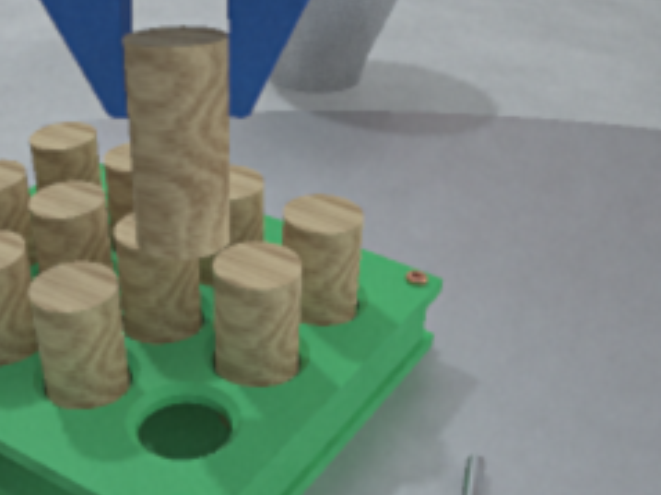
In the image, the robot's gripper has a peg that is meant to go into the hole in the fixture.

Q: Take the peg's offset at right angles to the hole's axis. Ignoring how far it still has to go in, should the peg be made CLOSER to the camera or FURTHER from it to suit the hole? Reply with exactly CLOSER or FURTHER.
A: CLOSER
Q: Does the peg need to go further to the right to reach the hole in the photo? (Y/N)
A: N
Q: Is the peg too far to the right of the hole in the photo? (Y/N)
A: Y
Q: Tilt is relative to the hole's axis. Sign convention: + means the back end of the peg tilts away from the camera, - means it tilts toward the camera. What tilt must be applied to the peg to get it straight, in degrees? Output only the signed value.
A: -6
